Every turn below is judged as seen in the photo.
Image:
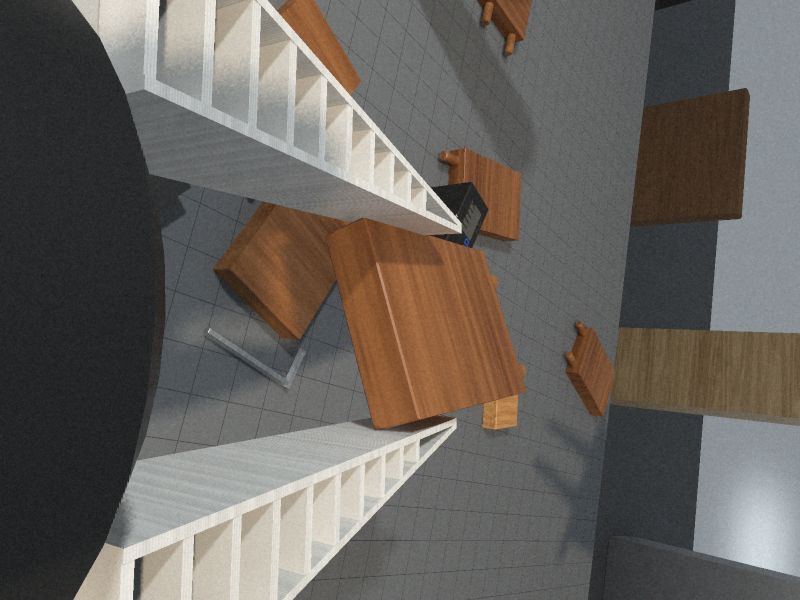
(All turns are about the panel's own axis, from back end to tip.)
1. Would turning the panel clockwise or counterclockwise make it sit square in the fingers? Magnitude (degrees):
clockwise, 19°
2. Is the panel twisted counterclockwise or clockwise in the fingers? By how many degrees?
counterclockwise, 19°
